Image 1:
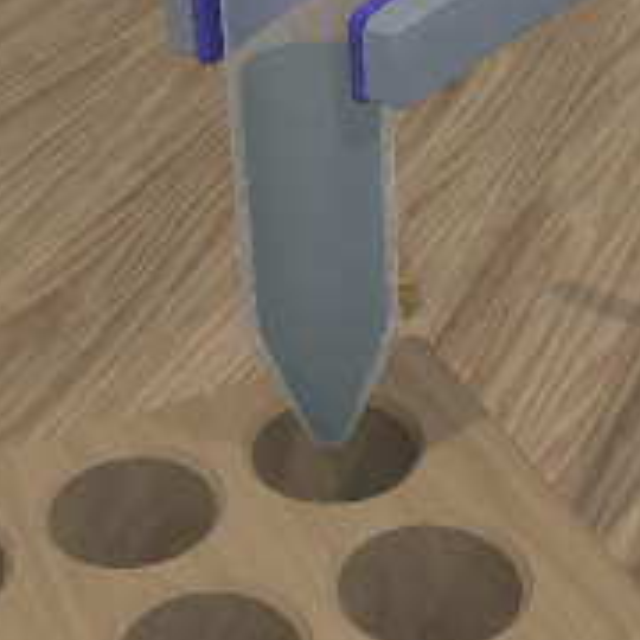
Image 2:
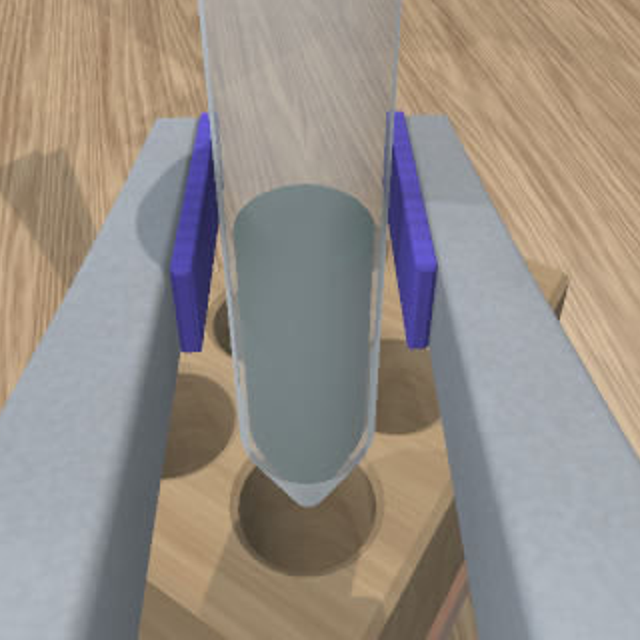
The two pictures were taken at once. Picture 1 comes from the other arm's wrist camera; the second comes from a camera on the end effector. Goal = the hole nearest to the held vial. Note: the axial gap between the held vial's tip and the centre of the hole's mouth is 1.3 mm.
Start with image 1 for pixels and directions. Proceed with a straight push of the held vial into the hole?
Yes. It's lined up and straight, so slide it straight in.

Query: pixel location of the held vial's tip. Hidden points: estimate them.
(329, 436)

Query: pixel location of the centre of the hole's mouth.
(332, 442)

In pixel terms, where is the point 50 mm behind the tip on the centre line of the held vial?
(312, 142)

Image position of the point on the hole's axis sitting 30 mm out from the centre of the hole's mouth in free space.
(321, 273)

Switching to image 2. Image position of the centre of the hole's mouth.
(307, 498)

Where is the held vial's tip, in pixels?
(308, 492)

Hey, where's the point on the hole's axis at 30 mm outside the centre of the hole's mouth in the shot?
(305, 387)

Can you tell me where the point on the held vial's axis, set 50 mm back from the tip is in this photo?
(304, 286)

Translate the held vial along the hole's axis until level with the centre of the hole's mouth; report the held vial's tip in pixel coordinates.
(308, 496)

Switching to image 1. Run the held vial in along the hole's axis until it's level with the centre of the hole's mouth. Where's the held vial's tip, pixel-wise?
(329, 443)

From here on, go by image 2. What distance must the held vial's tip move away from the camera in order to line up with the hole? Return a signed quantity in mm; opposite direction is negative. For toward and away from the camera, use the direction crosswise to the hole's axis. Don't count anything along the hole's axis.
-0.4
